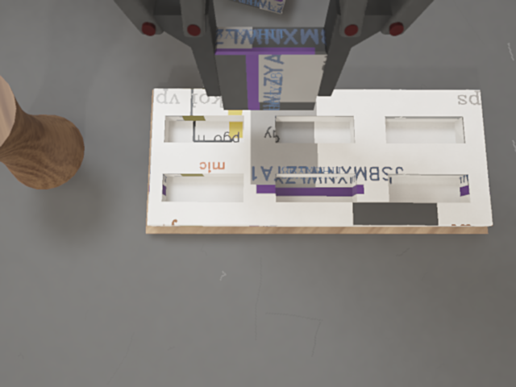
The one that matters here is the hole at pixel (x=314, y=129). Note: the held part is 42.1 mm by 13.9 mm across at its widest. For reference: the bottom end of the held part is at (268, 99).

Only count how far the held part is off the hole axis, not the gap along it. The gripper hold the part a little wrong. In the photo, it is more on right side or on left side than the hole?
Left side

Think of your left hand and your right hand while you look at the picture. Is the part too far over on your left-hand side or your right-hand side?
It's too far over on the left-hand side.

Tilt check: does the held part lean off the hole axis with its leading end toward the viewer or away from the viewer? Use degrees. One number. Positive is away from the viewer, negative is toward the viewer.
-13

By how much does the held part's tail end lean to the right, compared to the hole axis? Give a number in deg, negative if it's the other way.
-4

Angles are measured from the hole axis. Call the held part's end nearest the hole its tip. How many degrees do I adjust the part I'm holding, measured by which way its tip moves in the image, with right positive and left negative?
-4°

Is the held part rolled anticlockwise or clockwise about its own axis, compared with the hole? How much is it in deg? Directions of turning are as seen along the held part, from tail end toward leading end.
0 deg
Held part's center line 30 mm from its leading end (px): (270, 51)
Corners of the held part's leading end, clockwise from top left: (226, 88), (310, 88), (311, 110), (225, 110)
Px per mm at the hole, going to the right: 1.8
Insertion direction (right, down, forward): [-0.01, 0.14, 0.99]
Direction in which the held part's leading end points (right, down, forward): [0.00, 0.38, 0.93]
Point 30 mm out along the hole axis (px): (325, 108)
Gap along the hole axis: 0.0273 m
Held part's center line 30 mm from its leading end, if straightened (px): (271, 67)
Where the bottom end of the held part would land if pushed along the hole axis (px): (266, 119)
